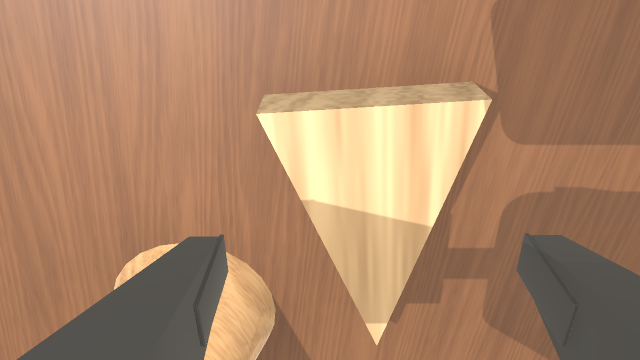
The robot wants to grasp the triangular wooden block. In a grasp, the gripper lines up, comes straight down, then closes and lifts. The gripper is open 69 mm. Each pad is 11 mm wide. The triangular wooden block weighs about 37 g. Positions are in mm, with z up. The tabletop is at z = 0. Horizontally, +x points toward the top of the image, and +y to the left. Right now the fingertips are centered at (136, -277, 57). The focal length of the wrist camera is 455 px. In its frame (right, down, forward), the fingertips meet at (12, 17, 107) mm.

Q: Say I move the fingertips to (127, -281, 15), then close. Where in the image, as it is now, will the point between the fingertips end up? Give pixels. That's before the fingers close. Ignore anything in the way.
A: (370, 197)

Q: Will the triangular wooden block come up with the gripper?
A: Yes

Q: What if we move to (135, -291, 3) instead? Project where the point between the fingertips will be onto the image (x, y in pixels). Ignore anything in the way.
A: (398, 159)

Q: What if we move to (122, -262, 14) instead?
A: (312, 207)

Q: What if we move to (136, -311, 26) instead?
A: (478, 190)

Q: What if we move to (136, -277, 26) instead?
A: (363, 190)

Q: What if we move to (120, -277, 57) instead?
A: (369, 301)

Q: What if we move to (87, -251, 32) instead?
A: (281, 324)

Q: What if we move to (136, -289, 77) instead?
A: (443, 312)
